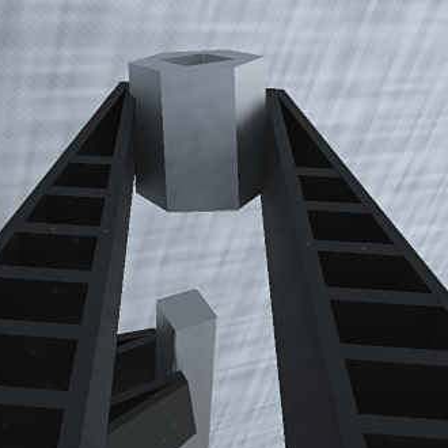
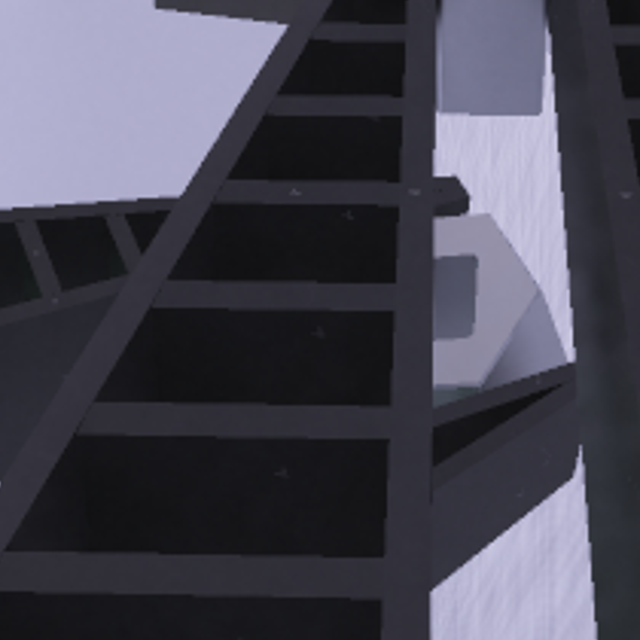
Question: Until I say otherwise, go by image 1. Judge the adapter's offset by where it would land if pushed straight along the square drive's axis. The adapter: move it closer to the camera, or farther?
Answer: Farther
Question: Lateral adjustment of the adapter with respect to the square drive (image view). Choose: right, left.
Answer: Left
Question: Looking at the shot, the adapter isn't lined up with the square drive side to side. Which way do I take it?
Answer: Left
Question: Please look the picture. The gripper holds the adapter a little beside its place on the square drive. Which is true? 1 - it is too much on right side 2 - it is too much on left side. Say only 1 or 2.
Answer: 1
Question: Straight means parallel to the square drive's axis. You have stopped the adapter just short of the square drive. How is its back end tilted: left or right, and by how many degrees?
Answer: Left, 5°
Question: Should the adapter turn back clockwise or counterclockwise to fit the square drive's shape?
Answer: clockwise
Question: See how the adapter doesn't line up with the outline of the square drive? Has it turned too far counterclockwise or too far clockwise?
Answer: counterclockwise
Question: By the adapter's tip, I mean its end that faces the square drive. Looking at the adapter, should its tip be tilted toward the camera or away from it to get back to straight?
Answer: away
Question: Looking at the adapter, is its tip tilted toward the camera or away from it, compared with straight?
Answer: toward
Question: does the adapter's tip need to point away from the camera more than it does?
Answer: yes
